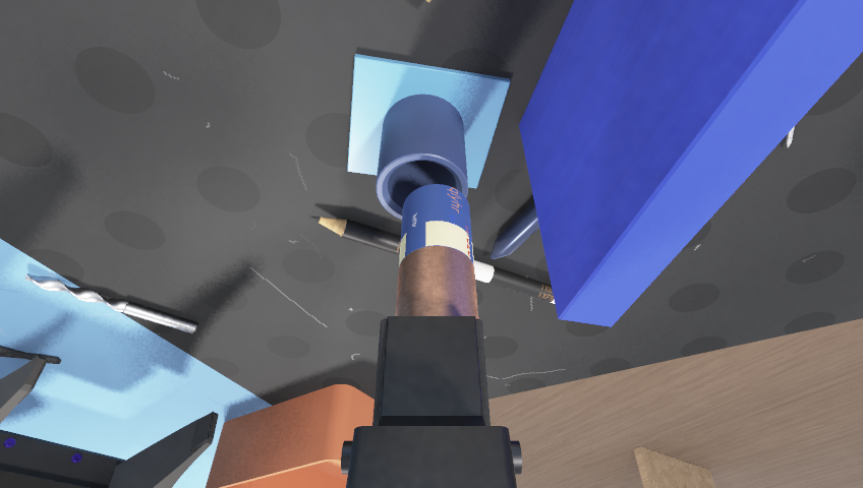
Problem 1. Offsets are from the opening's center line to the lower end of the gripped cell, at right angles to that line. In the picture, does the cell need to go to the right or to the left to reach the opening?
It needs to go to the left.
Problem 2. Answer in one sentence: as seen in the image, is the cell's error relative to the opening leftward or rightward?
Its error is rightward.
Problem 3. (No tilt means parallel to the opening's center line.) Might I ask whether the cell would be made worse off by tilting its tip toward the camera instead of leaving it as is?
No
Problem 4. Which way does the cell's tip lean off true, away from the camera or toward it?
Away
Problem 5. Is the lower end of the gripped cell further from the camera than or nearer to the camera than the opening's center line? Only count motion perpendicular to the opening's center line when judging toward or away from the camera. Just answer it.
Further
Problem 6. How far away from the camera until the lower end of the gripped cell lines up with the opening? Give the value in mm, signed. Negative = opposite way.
-1.5
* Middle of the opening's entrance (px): (422, 191)
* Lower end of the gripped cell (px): (436, 210)
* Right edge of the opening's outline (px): (456, 191)
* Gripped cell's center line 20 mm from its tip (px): (436, 254)
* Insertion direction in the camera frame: [0.00, -0.73, 0.68]
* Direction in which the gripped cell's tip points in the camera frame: [0.00, -0.68, 0.73]
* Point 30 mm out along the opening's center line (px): (420, 262)
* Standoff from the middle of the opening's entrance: 7.2 mm
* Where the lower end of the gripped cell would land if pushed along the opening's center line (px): (436, 195)
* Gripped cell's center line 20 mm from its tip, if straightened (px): (436, 258)
